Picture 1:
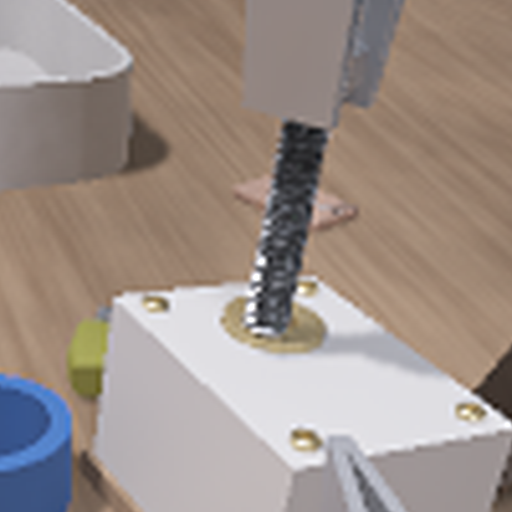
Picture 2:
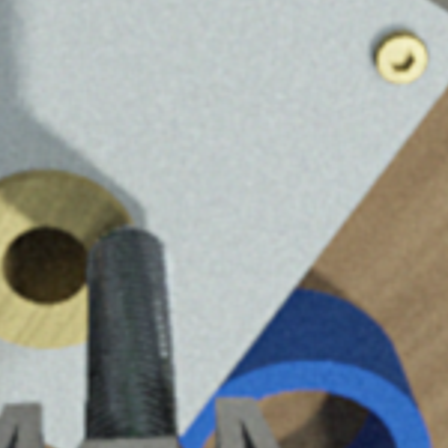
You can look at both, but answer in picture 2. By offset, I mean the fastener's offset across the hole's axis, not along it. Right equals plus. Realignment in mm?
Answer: -8 mm

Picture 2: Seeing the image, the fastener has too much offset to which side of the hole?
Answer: The right

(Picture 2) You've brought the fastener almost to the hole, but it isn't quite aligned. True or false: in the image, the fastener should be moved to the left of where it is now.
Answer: True

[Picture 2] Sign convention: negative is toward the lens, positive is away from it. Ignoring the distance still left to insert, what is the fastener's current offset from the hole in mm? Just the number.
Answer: -2

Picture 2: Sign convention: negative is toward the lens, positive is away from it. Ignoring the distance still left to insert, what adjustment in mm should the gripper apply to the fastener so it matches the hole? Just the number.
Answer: 2
